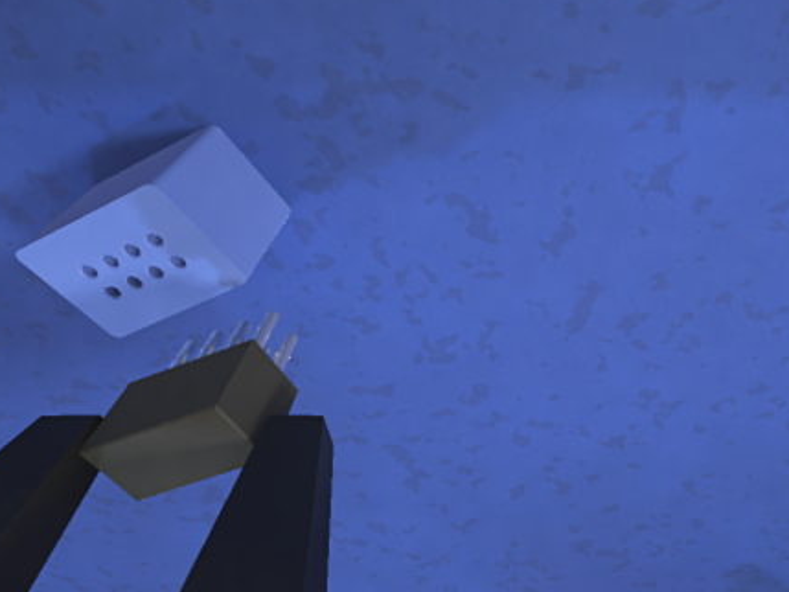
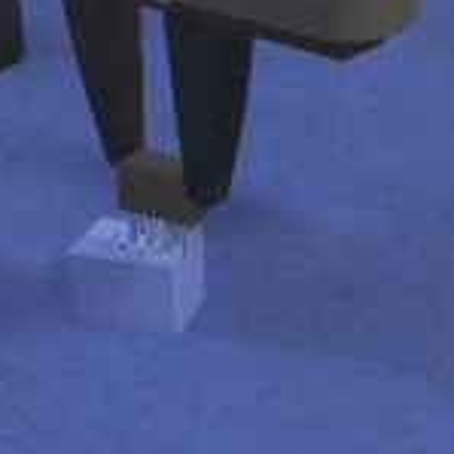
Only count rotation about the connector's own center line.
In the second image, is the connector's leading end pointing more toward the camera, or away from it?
Away
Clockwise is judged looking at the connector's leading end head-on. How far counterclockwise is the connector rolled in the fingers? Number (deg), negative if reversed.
-21.3
